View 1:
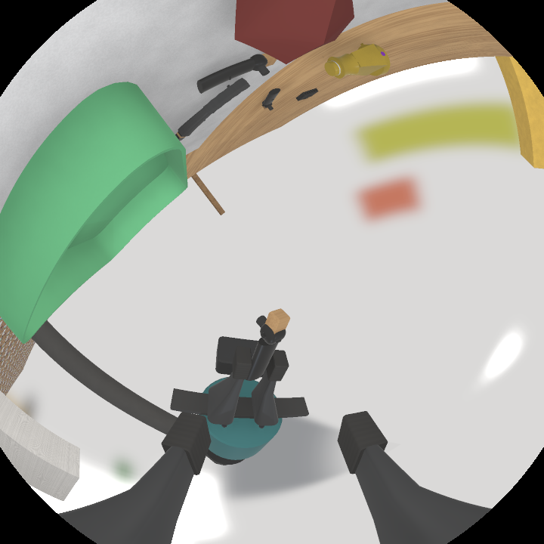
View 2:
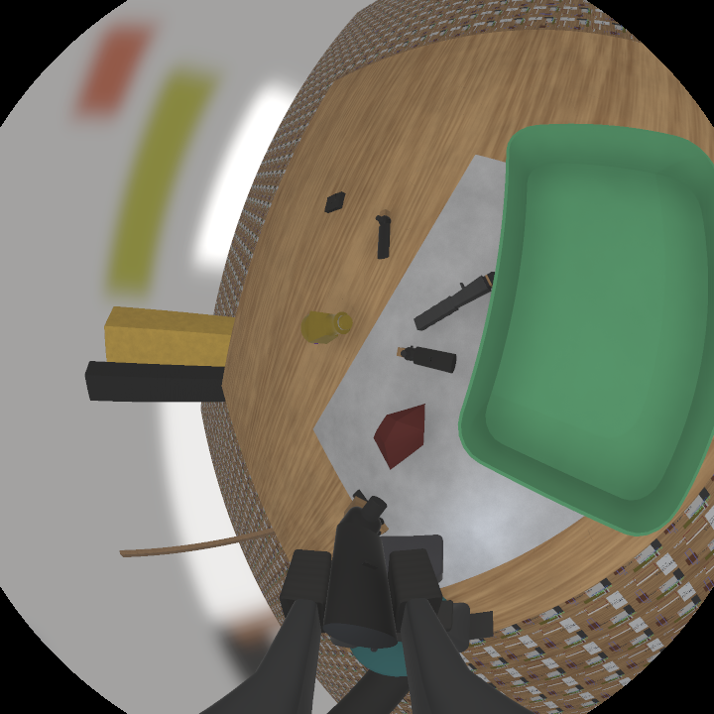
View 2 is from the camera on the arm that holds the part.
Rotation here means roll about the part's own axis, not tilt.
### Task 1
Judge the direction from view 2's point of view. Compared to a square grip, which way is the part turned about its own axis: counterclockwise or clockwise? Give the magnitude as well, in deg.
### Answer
Clockwise, 32°
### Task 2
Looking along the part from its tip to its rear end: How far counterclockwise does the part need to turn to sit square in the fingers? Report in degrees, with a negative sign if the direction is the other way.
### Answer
-32
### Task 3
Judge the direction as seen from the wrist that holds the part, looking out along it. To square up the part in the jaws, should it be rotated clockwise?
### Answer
No
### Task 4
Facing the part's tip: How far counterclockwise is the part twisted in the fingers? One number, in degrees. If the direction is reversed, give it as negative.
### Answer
+32
